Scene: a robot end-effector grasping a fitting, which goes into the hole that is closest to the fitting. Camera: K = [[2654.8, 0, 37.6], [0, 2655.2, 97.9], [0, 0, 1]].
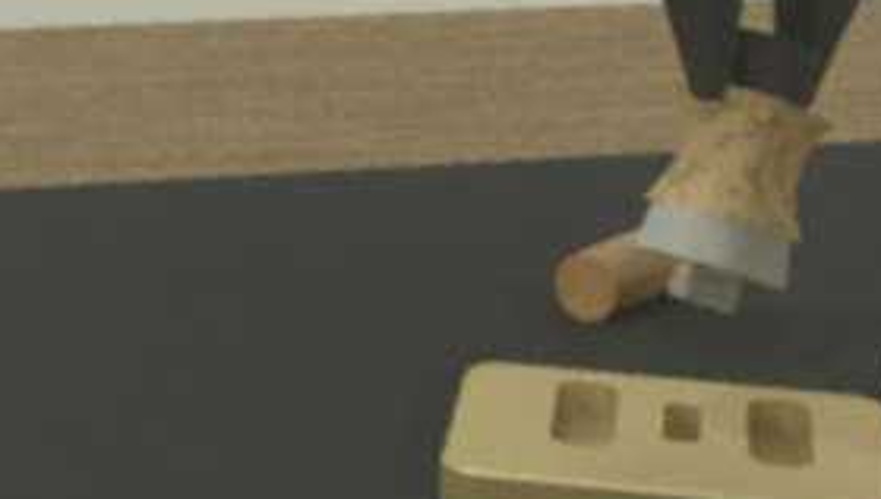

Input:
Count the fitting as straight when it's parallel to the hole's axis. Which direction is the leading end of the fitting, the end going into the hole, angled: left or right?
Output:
left
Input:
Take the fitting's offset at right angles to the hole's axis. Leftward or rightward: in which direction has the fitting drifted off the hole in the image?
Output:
Rightward
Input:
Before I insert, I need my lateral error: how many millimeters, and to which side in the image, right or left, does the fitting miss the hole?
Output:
2 mm, right
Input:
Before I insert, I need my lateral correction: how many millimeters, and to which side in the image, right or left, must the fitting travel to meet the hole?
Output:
2 mm, left
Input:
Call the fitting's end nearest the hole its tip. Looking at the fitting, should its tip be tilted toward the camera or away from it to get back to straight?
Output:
away
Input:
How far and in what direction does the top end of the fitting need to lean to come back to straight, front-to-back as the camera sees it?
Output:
19° toward the camera
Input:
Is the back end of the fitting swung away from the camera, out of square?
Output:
Yes
